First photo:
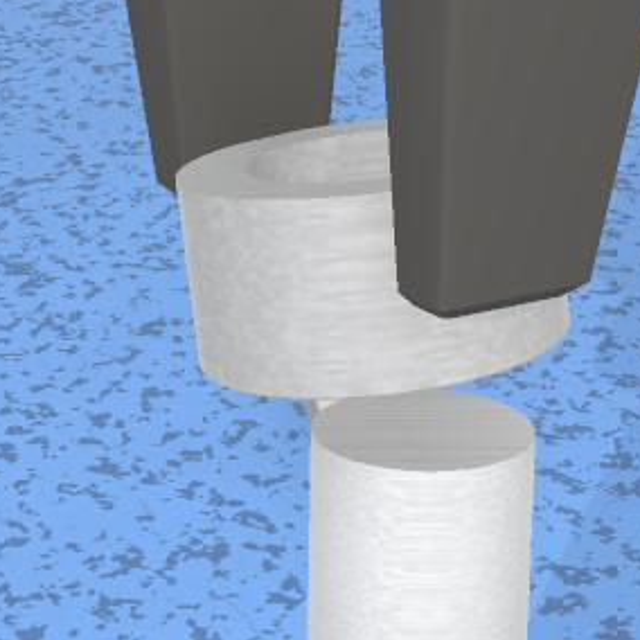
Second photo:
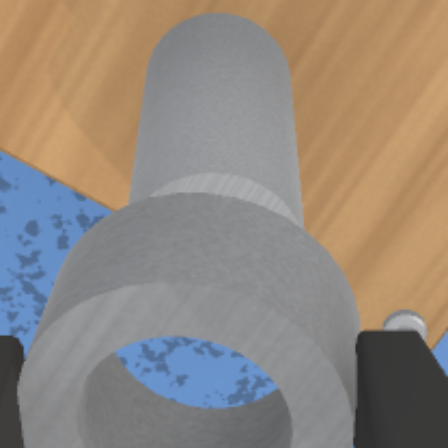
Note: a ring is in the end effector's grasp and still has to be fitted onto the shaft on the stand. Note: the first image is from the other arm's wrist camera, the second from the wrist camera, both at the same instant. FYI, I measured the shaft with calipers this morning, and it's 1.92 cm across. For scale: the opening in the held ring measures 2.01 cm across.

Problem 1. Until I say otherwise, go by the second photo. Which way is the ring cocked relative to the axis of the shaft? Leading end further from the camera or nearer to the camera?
nearer

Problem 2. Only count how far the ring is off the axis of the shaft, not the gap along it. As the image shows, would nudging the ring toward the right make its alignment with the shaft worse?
No

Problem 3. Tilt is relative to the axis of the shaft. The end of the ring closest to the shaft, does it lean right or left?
It leans right.

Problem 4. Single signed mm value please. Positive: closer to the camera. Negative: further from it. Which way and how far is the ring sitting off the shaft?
-3.6
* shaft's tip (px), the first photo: [423, 428]
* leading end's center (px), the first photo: [385, 340]
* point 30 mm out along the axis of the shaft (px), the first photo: [432, 84]
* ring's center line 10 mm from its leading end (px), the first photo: [372, 224]
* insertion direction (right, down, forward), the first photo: [-0.03, 0.97, 0.23]
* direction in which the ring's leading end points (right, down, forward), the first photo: [0.10, 0.98, 0.19]
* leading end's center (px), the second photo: [205, 328]
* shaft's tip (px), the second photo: [214, 258]
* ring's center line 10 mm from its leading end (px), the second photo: [192, 387]
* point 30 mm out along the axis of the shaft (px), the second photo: [210, 416]
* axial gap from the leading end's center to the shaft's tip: 8.2 mm
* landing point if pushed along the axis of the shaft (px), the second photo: [207, 289]
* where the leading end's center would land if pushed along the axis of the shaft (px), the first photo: [382, 433]

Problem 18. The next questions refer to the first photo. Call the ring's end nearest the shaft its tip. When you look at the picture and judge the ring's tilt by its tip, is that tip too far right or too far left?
The tip is too far right.

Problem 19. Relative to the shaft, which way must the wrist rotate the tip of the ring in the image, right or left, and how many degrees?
Left, 8 degrees
